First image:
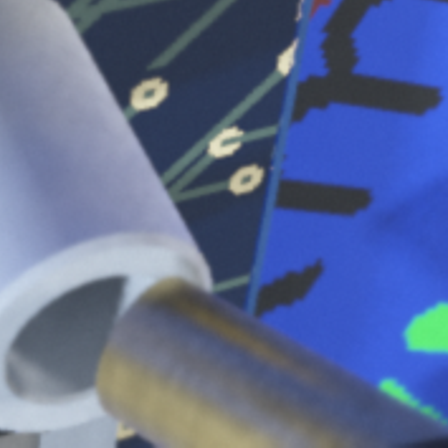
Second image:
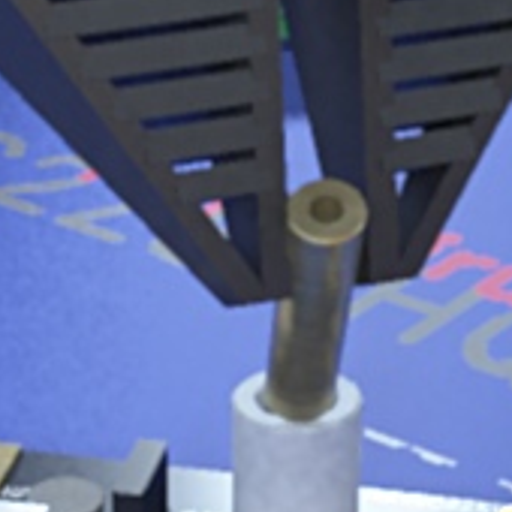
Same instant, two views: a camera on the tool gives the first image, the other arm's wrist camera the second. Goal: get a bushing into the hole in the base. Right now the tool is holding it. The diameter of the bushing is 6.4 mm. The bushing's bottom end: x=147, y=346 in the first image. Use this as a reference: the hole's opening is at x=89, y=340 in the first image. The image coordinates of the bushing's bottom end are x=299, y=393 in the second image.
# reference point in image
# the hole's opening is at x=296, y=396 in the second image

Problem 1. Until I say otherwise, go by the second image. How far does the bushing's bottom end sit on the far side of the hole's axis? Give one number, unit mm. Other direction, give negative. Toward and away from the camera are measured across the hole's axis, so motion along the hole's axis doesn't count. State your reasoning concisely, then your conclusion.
The second image: tip at x=299, y=393, hole at x=296, y=396
The first image: tip at x=147, y=346, hole at x=89, y=340
Let g be the gap along the axis, d the offset away from the second image's camera, and s the offset to the right in the second image
s ≈ 0.2 mm
In the second image it looks 0.3 mm out along the axis: 0.86 g + 0.51 d = 0.3
In the first image it looks 2.0 mm across the axis (right is positive): -0.99 d + 0.16 s = 2.0
Solving: g = 1.5 mm, d = -2.0 mm
Final answer: -2.0

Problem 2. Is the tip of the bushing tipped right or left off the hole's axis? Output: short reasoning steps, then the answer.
Tip at x=299, y=393
20 mm back along its center line: x=318, y=261
If it were straight, that would be at x=301, y=188
The difference has a component of 17.8 px right
At about 12.25 px/mm, that's 17.8 / 12.25 = 1.5 mm
Its tail end leans asin(1.5 / 20) = 4° that way, so its tip points left
Final answer: left

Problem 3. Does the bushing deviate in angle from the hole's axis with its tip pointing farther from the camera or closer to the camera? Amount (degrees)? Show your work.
If it were straight, the bushing would be seen about 60° from end-on
It's seen about 33° from end-on
Its tail end leans 60 - 33 = 27° closer to the camera, so its tip points farther from the camera
Final answer: farther, 27 degrees

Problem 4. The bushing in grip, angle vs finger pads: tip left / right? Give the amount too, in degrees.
right, 8 degrees
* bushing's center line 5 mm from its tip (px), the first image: x=239, y=399
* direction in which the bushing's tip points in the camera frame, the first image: [-0.80, -0.29, 0.52]
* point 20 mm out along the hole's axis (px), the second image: x=298, y=195
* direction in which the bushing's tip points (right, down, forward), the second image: [0.09, 0.47, 0.88]
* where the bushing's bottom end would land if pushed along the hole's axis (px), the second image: x=298, y=408
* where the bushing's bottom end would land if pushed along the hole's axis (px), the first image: x=133, y=318
